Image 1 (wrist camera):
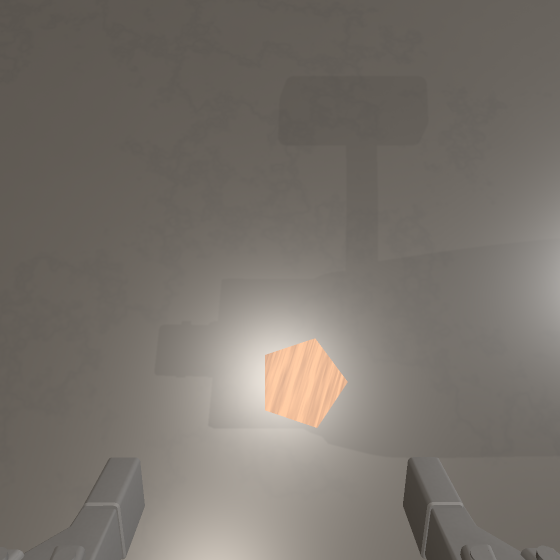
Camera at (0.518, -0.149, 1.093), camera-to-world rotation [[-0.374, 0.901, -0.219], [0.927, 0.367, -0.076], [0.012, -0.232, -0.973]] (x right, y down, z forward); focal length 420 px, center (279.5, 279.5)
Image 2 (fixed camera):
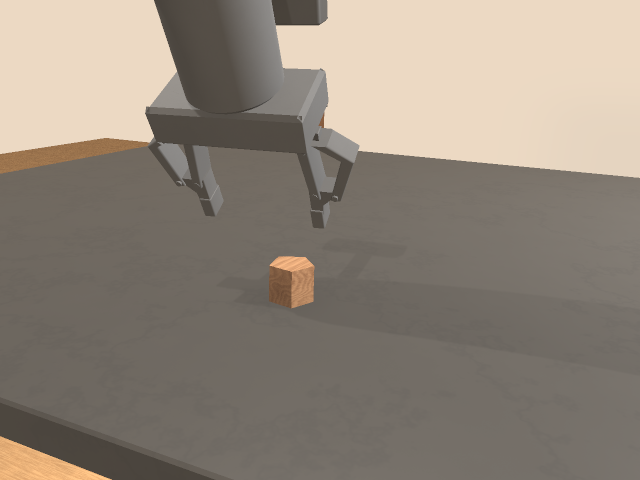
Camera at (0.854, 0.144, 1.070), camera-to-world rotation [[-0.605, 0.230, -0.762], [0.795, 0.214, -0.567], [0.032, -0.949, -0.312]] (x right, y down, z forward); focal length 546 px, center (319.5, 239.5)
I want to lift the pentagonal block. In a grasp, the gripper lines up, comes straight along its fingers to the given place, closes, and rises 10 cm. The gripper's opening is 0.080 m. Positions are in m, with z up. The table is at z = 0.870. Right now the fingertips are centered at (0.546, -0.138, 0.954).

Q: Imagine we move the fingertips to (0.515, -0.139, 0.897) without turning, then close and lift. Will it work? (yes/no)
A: yes
